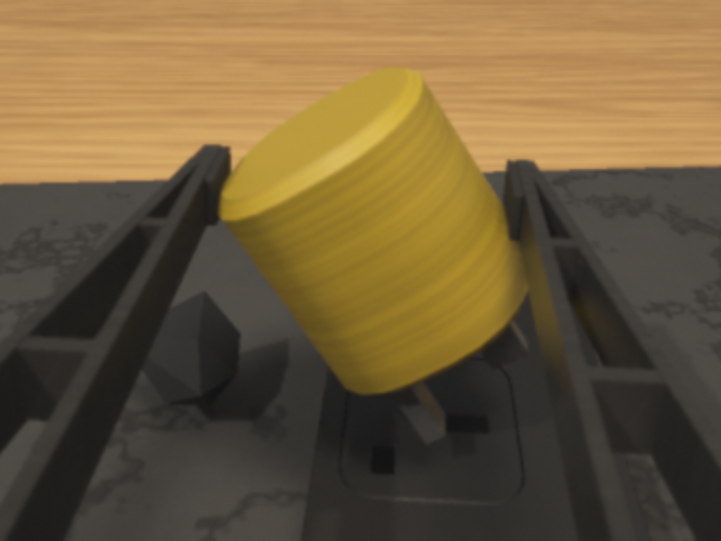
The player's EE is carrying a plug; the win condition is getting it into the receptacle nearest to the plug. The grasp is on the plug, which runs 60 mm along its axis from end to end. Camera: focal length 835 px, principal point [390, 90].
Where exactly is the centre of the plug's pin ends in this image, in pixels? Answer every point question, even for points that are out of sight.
[477, 372]
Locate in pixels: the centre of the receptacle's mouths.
[430, 420]
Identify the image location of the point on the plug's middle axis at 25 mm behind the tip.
[413, 277]
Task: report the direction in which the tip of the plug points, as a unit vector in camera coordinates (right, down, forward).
[0.52, 0.82, 0.25]
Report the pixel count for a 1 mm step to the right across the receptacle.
4.8
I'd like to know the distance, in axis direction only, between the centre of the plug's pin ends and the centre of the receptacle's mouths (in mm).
14.8 mm
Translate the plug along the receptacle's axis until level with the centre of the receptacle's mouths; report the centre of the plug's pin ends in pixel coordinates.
[472, 430]
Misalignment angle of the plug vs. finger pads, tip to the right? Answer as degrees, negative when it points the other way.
34
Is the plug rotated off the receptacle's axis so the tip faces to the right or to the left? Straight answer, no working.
right
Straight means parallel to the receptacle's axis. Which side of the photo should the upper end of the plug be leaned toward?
The right.
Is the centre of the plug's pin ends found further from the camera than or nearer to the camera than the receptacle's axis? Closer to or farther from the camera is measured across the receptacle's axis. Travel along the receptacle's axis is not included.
nearer
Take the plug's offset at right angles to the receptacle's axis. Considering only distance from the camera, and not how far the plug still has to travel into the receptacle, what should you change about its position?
Move it farther from the camera
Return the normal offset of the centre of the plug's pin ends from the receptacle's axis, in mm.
8.9 mm
